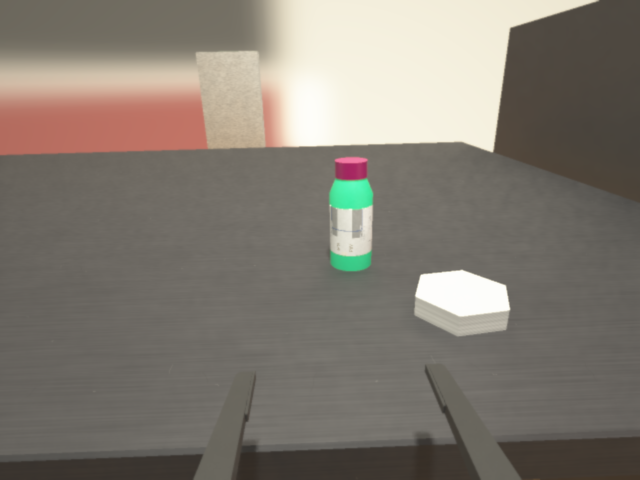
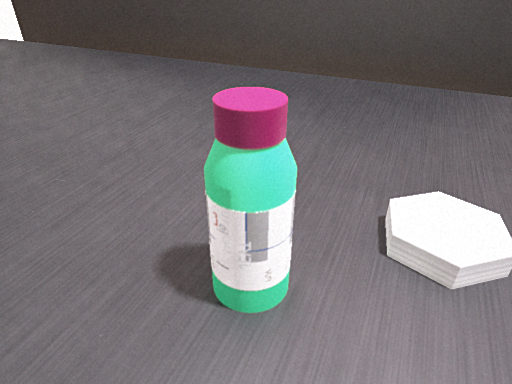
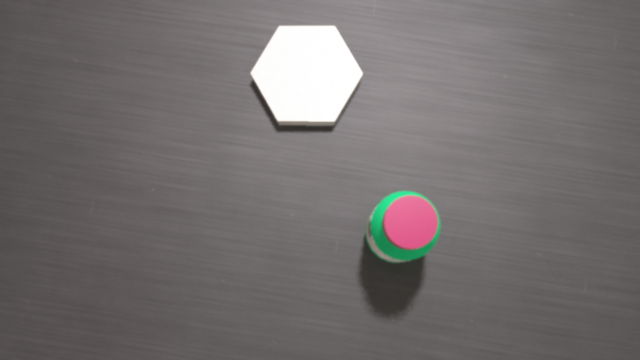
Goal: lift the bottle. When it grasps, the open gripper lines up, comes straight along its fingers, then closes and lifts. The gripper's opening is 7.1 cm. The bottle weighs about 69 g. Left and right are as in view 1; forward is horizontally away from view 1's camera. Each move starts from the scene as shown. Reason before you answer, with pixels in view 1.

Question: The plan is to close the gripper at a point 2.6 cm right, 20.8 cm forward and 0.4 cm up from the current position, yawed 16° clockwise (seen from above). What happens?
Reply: Open fingertips: [320, 210] and [396, 214]
Their height above the table: 4.8 cm
Way in: clear.
The fingers overlap it by 2.5 cm from their tips.
Width at the pads: 3.7 cm
Once gripped, the pads press on it head-on.
Weight: about 69 g
Center of mass: [350, 218]
The pads can hold that.
Answer: It's held firmly, and lifts cleanly.

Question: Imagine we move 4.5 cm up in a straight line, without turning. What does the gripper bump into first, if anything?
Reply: Path of the gripper's tip: [340, 370] to [340, 275]
Height above the table: 4.4 cm to 8.9 cm
Nothing is in the way.
Answer: Nothing
